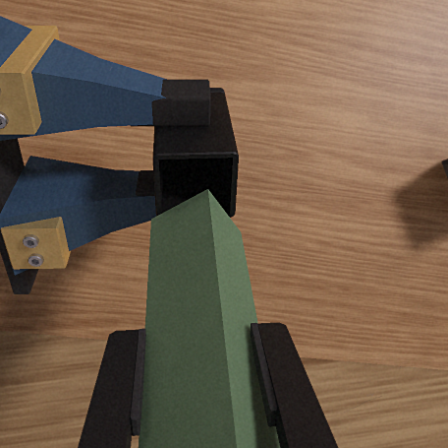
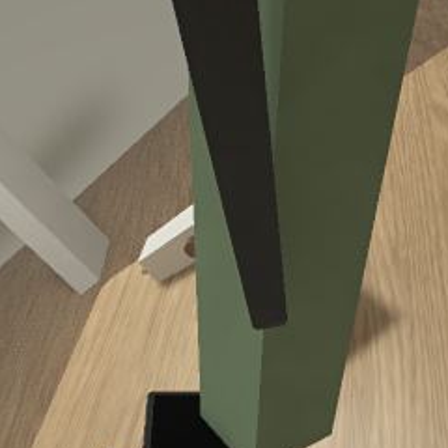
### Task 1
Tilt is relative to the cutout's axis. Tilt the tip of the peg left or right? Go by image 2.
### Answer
Left
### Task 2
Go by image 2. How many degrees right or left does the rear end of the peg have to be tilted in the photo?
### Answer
1.6° right.
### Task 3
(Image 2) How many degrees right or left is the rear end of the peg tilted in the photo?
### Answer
1.6° left.
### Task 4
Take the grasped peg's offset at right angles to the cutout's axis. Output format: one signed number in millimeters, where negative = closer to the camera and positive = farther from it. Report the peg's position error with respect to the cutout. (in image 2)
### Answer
1.3
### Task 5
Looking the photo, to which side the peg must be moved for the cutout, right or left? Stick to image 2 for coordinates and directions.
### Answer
Left
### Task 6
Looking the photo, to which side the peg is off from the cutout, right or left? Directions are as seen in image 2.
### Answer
Right
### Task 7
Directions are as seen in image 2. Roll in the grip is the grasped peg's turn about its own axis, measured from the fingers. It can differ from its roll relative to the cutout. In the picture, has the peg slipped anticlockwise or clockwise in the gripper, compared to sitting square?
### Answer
anticlockwise
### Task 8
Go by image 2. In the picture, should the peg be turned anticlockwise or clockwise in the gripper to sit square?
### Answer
clockwise
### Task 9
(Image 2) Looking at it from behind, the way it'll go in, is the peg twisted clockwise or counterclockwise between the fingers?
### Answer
counterclockwise
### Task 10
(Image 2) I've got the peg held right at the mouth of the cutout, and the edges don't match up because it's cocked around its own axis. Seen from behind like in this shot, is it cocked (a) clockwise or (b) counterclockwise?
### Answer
b
